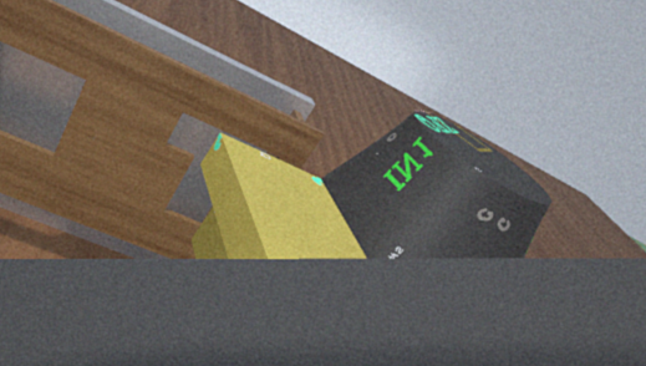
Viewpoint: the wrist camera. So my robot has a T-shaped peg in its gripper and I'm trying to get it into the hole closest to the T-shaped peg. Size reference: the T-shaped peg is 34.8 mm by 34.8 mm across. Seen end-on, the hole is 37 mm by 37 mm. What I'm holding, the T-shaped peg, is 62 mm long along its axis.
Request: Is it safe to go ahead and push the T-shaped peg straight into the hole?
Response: No. Tilt the T-shaped peg's rear end 6 deg to the left and 4 deg nearer to the camera, pivoting on its tip. Turn it 3 deg anticlockwise, as seen from its rear end. Move the T-shaped peg 9 mm to the left and 9 mm further from the camera. Then guide it straight in.
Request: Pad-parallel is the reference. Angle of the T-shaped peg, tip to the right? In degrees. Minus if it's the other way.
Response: -10
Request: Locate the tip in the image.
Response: [238, 200]
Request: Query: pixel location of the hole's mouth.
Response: [206, 179]
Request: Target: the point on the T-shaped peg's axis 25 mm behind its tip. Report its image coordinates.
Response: [257, 253]
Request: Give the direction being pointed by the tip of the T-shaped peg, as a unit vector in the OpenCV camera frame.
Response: [-0.14, -0.59, 0.80]
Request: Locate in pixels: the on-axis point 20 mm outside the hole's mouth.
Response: [210, 209]
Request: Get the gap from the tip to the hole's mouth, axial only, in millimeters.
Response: 32 mm
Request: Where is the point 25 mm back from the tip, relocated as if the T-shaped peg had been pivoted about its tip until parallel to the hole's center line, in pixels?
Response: [248, 250]
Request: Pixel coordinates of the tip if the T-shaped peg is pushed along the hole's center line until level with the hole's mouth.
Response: [229, 152]
